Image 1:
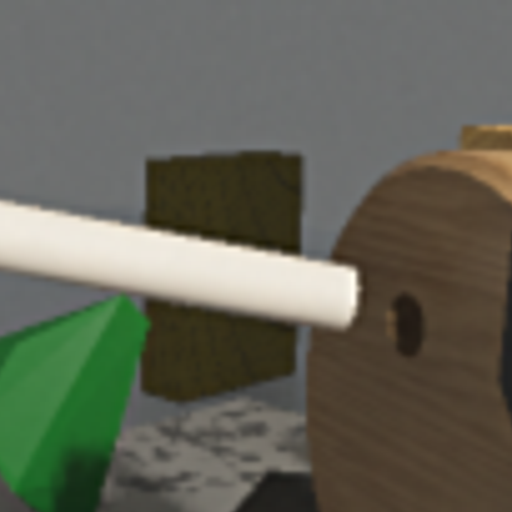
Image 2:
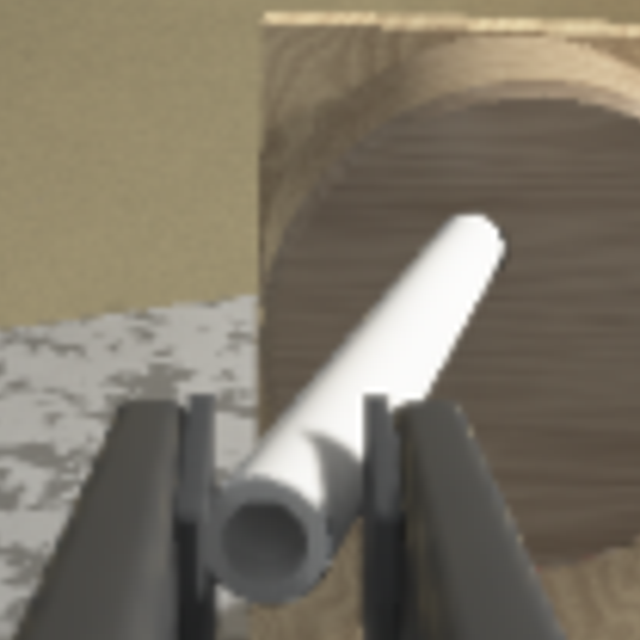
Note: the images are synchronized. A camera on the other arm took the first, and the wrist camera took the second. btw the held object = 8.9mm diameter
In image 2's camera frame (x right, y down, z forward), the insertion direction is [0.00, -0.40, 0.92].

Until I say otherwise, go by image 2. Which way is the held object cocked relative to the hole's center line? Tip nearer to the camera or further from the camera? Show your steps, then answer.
Tip at (468, 246)
50 mm back along its center line: (425, 310)
If it were straight, that would be at (509, 398)
The difference has a component of 100.8 px nearer to the camera
At about 8.34 px/mm, that's 100.8 / 8.34 = 12.1 mm
Its rear end leans asin(12.1 / 50) = 14° that way, so its tip points further from the camera
=> Further
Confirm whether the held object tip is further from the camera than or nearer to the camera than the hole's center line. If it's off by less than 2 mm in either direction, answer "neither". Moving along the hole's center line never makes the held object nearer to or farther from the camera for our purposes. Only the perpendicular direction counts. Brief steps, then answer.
Image 2: tip at (468, 246), hole at (476, 251)
Image 1: tip at (344, 299), hole at (406, 325)
Let g be the gap along the axis, d the offset away from image 2's camera, and s the offset to the right in image 2
s ≈ -0.9 mm
In image 2 it looks -0.9 mm out along the axis: 0.35 g + 0.94 d = -0.9
In image 1 it looks 8.1 mm out along the axis: 0.85 g - 0.04 d - 0.53 s = 8.1
Solving: g = 8.8 mm, d = -4.2 mm
=> Nearer
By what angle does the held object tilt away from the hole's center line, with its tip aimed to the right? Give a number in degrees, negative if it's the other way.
7
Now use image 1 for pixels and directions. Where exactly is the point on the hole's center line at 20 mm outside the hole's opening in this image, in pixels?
(278, 335)
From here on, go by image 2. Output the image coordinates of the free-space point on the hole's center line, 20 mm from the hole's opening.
(491, 302)
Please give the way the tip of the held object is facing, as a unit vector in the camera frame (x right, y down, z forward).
[0.19, -0.21, 0.96]
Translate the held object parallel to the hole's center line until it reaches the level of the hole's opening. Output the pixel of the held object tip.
(463, 225)
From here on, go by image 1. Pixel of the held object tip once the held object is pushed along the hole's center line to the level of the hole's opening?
(399, 295)
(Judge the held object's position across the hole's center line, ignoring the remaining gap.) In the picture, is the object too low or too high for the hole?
It's too high in the picture.
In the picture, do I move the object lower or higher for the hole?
Move it lower in the picture.
